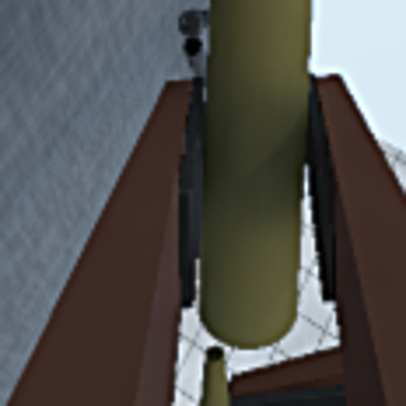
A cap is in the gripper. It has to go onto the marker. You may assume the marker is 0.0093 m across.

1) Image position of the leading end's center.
x=248, y=308
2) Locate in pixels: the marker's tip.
x=214, y=353
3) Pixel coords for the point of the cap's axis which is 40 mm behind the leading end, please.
x=259, y=36
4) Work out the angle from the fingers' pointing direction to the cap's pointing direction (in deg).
85.2°
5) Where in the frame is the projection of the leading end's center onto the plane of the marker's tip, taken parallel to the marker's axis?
x=247, y=340
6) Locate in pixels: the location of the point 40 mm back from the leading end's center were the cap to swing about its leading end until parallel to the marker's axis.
x=250, y=30
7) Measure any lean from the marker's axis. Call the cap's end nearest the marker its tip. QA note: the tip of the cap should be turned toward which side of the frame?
Right
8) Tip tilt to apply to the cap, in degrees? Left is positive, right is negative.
-1.8°
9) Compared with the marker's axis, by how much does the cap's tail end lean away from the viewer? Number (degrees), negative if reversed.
-2.6
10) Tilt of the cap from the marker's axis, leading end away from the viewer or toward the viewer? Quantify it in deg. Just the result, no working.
away, 2.6°
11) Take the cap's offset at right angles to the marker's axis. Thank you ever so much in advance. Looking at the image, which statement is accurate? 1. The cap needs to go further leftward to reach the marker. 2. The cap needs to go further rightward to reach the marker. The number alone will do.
1
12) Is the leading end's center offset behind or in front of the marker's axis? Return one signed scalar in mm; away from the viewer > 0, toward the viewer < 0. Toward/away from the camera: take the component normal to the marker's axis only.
2
